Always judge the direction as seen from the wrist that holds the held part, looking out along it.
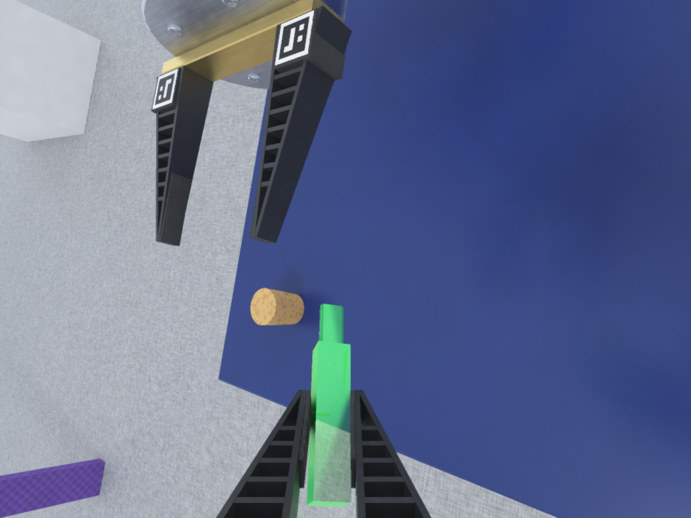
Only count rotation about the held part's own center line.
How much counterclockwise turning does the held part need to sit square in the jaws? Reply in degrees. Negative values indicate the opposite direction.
16
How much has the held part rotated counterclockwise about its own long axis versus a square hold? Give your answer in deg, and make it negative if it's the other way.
-16
